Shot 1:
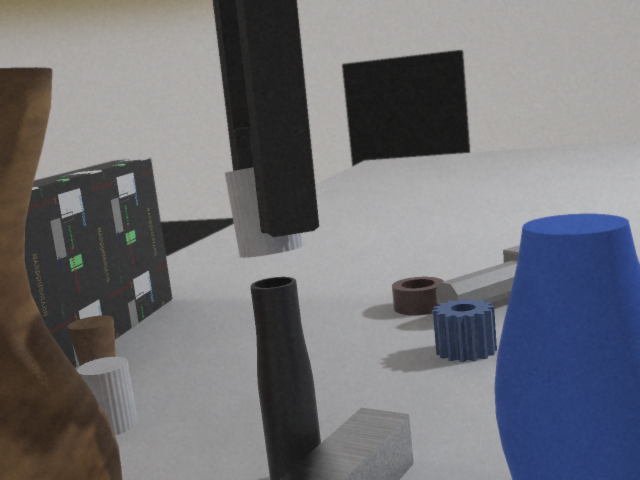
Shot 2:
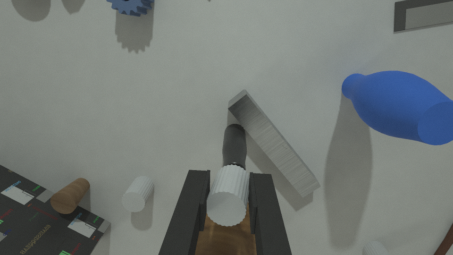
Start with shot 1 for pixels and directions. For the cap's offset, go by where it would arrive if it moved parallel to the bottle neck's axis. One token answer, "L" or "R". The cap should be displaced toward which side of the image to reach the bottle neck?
L

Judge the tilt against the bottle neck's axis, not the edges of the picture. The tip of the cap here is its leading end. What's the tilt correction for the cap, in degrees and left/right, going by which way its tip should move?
2.9° left

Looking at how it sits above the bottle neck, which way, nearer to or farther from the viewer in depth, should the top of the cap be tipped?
Toward the viewer

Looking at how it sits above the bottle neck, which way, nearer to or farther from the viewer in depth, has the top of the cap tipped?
Away from the viewer
